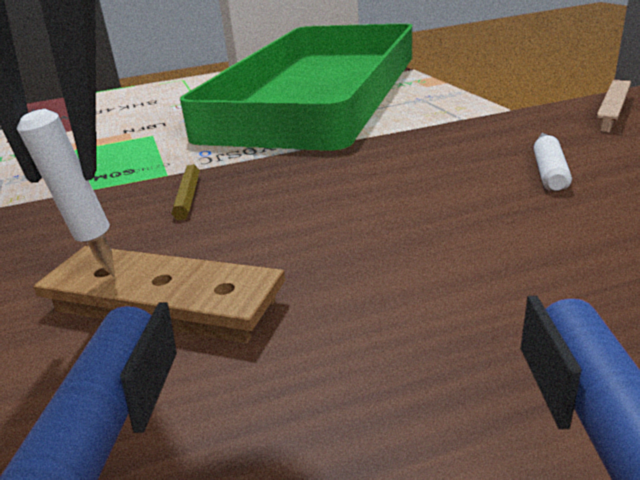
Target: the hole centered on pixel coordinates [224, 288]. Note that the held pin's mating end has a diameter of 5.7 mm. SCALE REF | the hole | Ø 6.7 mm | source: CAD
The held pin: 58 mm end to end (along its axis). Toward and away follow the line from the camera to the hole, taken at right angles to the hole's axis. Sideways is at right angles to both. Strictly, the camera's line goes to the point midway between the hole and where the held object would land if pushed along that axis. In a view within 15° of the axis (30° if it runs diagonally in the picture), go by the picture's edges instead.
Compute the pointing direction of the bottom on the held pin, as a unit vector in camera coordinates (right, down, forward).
[0.19, 0.81, 0.55]
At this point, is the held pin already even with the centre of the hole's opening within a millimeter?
Yes
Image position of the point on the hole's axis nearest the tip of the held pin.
[224, 288]
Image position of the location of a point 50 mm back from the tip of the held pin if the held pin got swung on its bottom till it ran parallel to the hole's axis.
[69, 132]
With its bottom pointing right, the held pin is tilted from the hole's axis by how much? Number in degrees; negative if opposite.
7
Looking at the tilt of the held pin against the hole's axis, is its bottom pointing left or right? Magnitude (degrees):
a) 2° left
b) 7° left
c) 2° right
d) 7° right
d
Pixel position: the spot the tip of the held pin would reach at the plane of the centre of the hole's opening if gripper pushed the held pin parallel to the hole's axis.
[114, 276]
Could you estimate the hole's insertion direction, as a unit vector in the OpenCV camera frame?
[0.08, 0.86, 0.50]
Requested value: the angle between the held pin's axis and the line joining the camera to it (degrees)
60°
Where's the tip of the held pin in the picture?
[113, 275]
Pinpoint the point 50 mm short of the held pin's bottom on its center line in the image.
[46, 140]
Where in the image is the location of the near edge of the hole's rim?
[226, 294]
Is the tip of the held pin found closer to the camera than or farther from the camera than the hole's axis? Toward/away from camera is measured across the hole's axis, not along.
Farther
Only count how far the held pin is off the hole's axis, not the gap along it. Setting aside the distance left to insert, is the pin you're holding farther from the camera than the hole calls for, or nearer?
Farther
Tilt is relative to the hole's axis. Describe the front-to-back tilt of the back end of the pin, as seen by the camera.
Leaning toward the camera
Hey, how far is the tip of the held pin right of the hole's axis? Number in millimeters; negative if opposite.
-32.5
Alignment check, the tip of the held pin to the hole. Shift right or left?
Right
